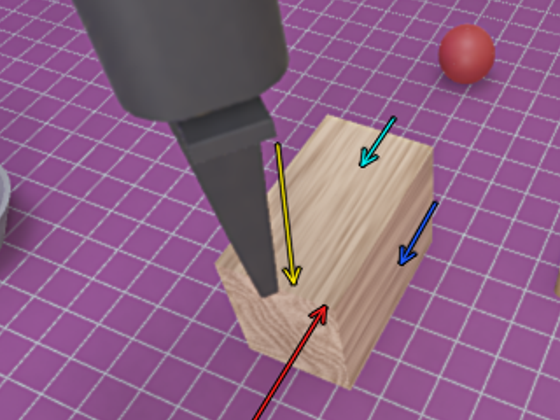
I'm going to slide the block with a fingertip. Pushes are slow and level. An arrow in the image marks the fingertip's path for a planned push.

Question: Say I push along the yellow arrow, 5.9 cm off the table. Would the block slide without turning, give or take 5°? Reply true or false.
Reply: false
